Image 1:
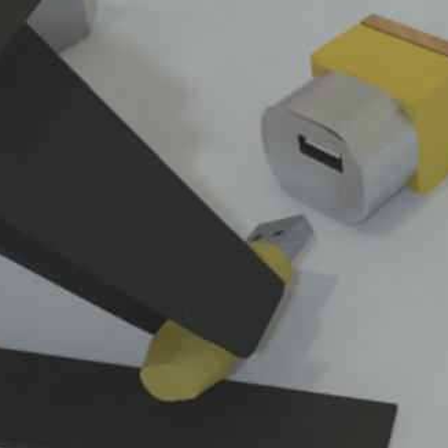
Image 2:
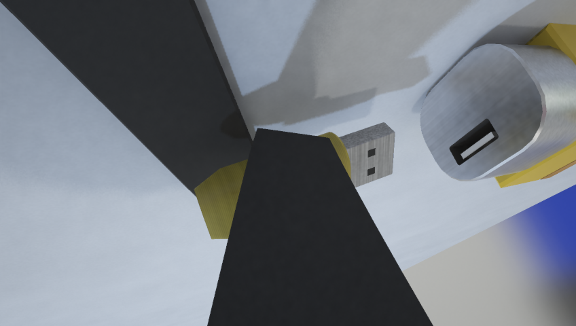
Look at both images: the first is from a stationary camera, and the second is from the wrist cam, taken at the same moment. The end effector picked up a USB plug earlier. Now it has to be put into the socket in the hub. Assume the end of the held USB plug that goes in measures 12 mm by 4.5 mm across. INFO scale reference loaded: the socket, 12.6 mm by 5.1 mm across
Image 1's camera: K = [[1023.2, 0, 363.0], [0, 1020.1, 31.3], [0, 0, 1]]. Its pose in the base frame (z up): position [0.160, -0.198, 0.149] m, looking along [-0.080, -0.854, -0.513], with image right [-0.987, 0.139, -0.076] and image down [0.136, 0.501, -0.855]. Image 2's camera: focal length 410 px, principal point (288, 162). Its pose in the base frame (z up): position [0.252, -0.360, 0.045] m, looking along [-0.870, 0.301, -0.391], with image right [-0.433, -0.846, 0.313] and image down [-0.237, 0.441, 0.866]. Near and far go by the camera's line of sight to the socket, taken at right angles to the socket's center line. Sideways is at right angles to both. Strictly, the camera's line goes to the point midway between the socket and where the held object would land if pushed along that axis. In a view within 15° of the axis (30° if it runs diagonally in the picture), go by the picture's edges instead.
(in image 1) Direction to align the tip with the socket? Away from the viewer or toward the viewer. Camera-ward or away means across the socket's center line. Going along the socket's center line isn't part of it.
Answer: away
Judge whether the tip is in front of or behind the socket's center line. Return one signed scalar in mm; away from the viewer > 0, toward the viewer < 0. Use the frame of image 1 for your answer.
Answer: -1
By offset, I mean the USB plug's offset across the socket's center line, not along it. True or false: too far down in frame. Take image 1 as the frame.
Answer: True
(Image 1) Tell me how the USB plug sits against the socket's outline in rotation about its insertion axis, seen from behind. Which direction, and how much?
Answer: Counterclockwise, 27 degrees
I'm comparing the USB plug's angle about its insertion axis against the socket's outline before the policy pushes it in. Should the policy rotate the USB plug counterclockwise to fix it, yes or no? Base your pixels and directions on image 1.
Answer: No.
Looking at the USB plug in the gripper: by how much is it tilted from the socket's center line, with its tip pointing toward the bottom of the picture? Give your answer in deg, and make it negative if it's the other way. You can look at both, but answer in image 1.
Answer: -11
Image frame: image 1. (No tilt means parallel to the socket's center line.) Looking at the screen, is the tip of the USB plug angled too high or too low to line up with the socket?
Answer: Too high
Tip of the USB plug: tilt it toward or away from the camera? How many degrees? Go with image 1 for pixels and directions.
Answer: Toward, 15°
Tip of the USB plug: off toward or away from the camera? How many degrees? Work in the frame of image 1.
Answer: Away, 15°
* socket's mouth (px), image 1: (320, 153)
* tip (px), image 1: (286, 227)
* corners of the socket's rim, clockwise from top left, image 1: (297, 133), (341, 154), (343, 173), (299, 152)
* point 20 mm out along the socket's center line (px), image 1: (251, 204)
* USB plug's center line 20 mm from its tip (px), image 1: (236, 293)
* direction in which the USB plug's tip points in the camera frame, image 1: [0.39, -0.44, 0.81]
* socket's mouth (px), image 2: (472, 142)
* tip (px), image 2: (388, 148)
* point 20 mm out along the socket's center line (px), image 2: (405, 151)
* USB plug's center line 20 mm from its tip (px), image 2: (306, 177)
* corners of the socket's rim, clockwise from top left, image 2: (448, 147), (487, 117), (499, 137), (458, 166)
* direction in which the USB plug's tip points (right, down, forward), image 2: [0.92, -0.32, 0.21]
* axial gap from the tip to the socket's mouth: 17 mm
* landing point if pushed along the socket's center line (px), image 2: (444, 141)
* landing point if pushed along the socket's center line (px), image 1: (345, 181)
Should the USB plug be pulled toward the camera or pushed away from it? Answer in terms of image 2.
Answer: pulled
